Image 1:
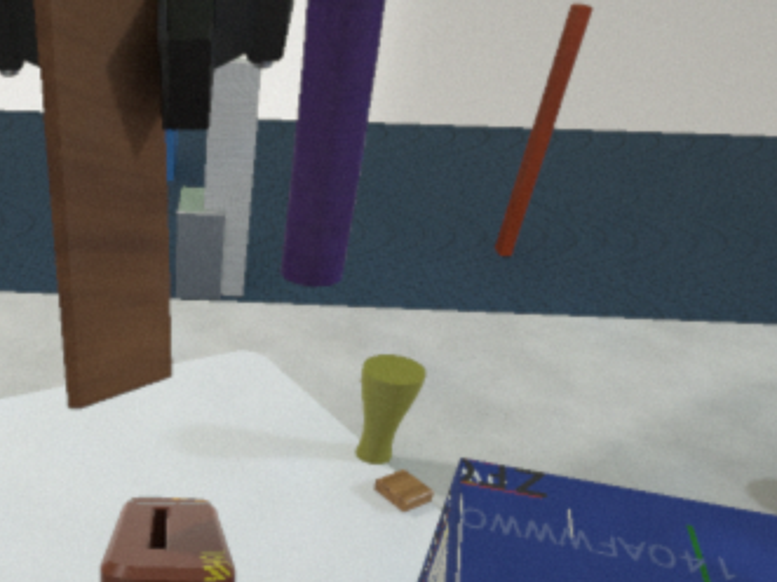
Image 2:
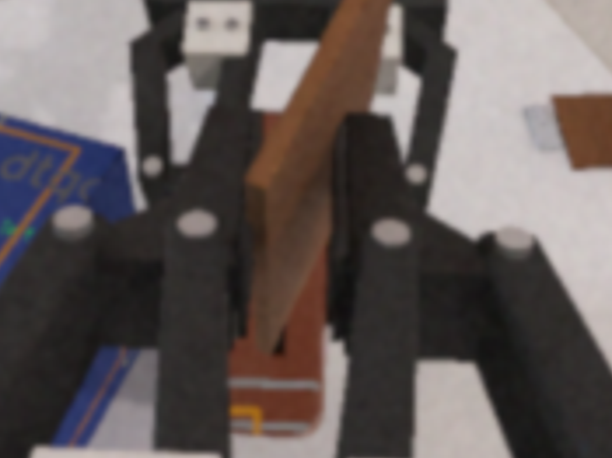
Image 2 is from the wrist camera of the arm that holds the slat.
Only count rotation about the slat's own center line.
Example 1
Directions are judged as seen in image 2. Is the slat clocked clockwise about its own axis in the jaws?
yes

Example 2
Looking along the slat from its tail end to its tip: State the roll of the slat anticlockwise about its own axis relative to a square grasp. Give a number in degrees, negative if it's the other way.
-23
